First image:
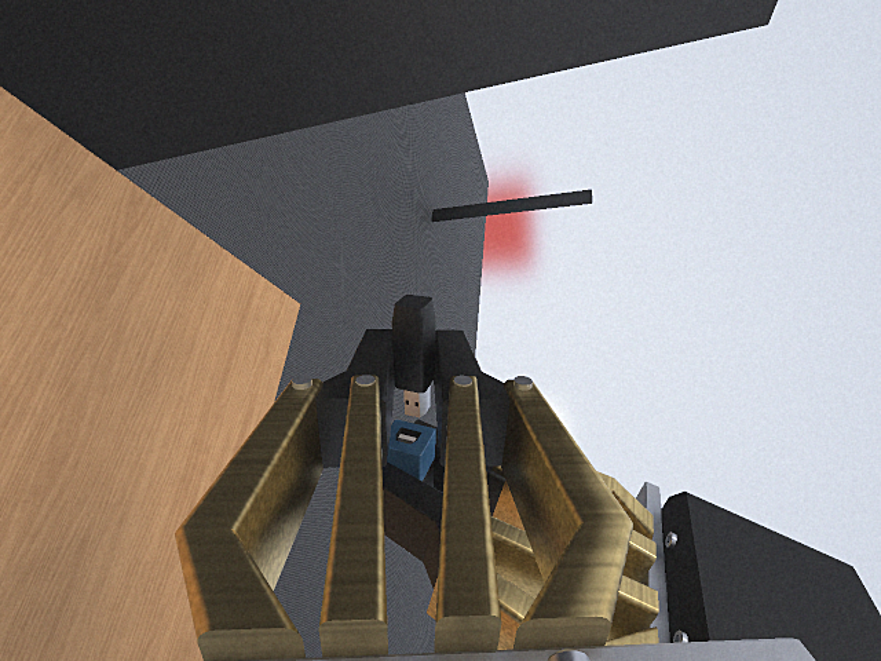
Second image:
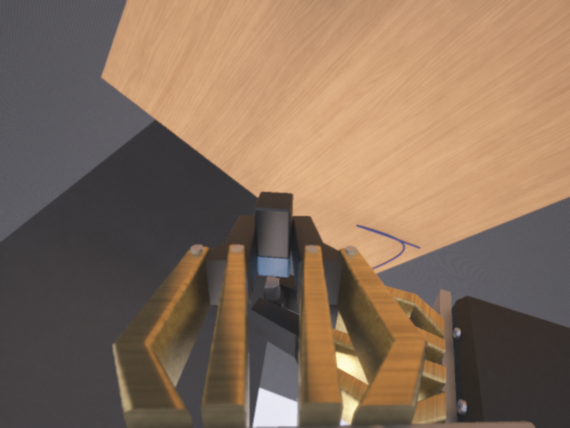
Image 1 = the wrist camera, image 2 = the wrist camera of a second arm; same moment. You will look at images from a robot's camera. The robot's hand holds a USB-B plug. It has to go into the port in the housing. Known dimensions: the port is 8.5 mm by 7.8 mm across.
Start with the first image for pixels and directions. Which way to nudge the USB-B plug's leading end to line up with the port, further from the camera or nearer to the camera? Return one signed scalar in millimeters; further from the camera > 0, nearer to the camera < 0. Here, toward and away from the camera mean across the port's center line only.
-1
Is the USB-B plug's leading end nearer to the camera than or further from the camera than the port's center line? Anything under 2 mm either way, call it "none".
none
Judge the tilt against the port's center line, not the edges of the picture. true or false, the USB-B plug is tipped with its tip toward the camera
false
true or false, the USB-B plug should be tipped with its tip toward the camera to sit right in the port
true
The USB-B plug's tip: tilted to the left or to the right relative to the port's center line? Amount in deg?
1.9° right
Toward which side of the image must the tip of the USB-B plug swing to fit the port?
Left
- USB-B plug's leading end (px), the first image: x=416, y=410
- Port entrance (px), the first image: x=407, y=435
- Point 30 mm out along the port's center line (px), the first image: x=408, y=362
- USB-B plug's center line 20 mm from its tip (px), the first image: x=415, y=362
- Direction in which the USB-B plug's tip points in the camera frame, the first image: [-0.01, 0.90, 0.43]
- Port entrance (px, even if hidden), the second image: x=275, y=265
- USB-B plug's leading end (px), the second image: x=272, y=281
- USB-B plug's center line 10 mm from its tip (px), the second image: x=273, y=293
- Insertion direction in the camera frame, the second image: [0.01, -0.85, -0.53]
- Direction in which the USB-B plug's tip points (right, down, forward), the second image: [-0.05, -0.84, -0.54]
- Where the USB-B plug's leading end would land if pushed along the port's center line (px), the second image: x=271, y=268
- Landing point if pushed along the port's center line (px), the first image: x=415, y=434
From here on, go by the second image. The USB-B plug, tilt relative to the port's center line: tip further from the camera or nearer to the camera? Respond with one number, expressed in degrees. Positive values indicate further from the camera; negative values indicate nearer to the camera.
-0.3
